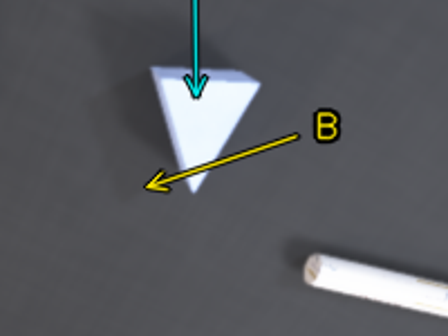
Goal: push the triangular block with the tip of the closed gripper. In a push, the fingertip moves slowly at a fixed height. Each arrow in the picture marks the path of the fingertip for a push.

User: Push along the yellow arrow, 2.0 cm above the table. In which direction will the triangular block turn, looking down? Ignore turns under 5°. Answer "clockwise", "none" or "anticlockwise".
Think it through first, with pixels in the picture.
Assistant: The push goes from (296, 136) to (147, 186).
In the picture, it goes mostly left.
The center of mass is at (197, 112).
The push's line passes below the center of mass.
Pushing left, below the center of mass, turns it clockwise.
Answer: clockwise
